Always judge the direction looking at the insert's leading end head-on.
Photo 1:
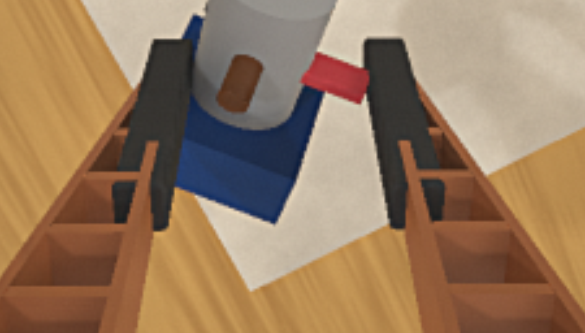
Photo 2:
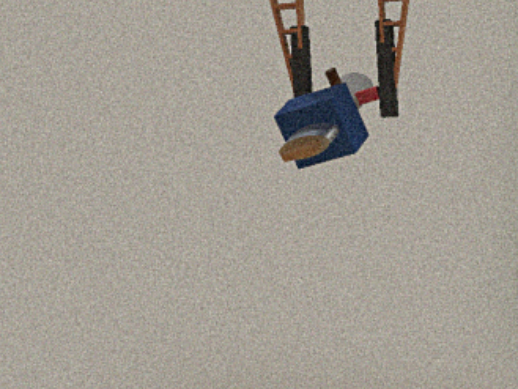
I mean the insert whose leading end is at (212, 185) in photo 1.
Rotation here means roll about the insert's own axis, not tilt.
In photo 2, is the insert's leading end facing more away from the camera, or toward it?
toward
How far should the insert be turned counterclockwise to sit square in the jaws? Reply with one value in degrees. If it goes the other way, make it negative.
-17
